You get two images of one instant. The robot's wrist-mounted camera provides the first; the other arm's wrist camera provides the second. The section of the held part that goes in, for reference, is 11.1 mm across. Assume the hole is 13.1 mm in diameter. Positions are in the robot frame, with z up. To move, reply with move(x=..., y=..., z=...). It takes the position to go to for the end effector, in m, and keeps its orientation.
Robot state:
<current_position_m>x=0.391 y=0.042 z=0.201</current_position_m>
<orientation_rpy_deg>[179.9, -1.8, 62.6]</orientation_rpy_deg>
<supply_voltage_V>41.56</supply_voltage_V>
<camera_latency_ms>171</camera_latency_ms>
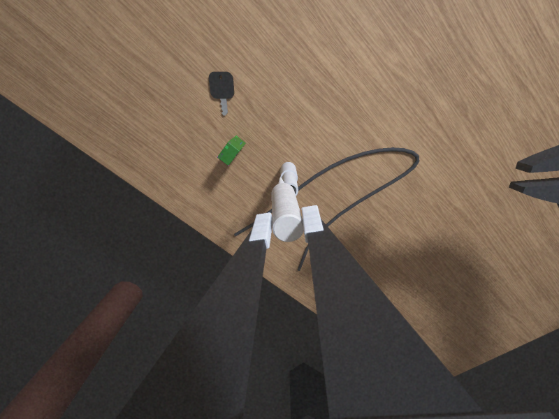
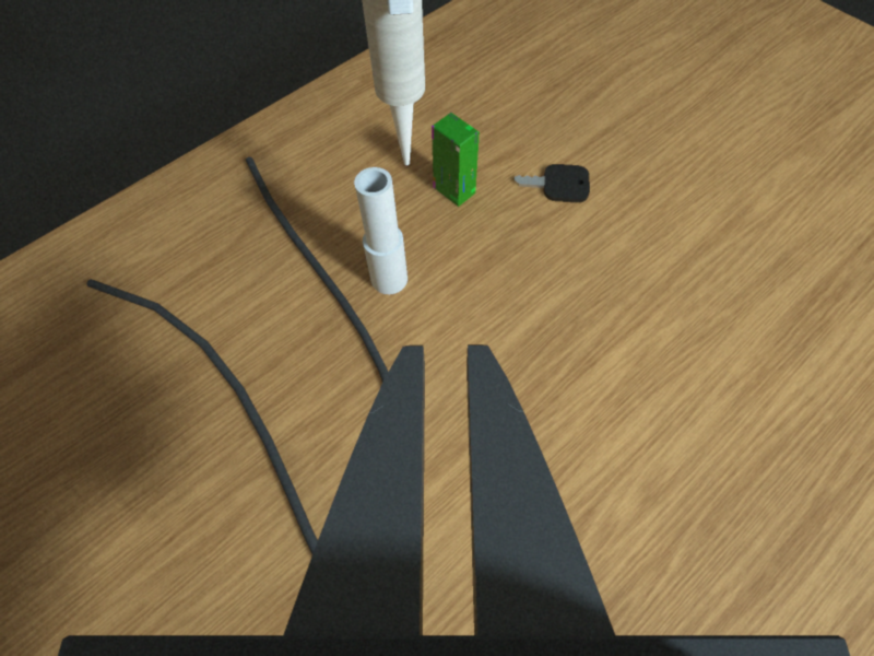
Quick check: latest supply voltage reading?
41.56 V
